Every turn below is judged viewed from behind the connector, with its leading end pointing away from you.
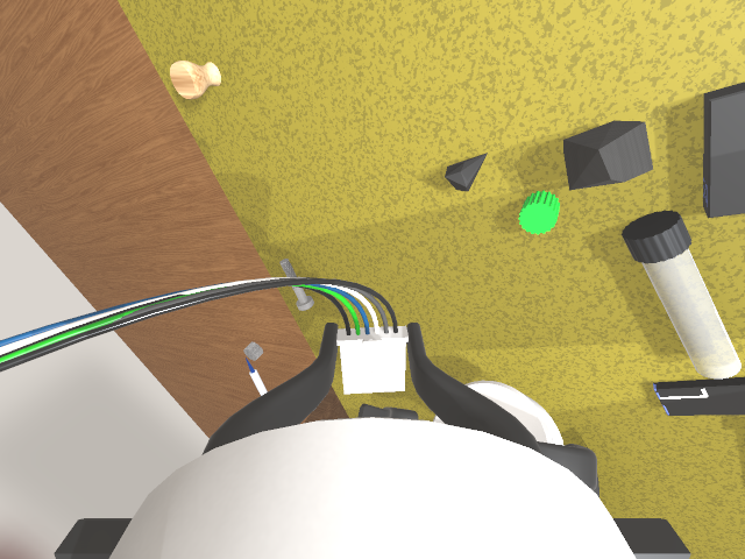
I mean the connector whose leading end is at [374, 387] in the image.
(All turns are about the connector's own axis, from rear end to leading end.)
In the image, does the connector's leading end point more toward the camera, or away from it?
away
